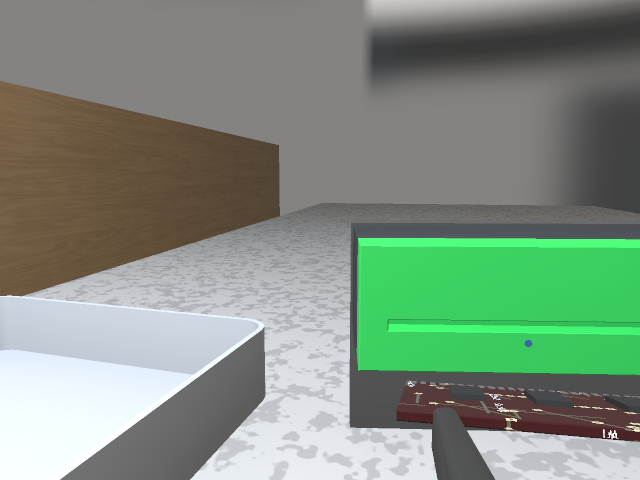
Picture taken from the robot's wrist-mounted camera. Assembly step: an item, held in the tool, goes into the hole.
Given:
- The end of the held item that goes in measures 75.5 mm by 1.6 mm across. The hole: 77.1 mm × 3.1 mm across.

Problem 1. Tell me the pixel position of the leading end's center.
(594, 397)
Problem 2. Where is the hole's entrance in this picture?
(529, 327)
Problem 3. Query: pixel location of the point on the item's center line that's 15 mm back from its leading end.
(622, 410)
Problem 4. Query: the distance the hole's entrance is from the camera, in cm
14.6 cm
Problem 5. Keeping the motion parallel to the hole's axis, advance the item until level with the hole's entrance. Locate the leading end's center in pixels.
(528, 340)
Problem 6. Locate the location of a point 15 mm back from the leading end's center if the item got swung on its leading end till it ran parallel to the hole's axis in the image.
(639, 436)
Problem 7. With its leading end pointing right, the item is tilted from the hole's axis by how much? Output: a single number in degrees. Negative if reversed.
+10.4
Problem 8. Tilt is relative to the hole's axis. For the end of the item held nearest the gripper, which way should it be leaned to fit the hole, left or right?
right
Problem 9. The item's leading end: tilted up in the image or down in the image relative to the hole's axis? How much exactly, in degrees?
16.5° down
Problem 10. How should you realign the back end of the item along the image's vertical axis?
Tilt it down
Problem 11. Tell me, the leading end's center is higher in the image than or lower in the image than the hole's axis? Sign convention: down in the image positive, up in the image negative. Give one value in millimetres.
+3.8
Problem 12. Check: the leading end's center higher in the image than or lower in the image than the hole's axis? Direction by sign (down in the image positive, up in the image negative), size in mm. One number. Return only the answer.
+3.8
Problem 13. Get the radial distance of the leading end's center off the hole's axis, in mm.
3.8
